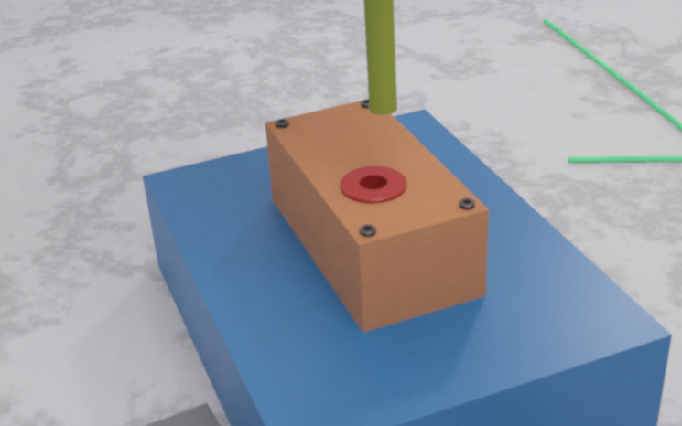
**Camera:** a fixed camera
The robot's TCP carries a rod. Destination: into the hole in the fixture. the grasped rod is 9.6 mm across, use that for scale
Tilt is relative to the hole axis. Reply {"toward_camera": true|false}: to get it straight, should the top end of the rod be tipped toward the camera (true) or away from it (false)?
{"toward_camera": true}
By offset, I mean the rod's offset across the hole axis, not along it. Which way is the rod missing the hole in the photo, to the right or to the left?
It's missing it to the right.
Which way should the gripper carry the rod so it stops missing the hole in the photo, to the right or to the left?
It should carry it to the left.
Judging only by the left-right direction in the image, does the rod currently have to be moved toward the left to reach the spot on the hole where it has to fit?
Yes
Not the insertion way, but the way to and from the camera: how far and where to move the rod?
1.7 mm farther from the camera
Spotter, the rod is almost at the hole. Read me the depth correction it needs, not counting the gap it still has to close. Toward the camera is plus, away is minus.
-1.7 mm
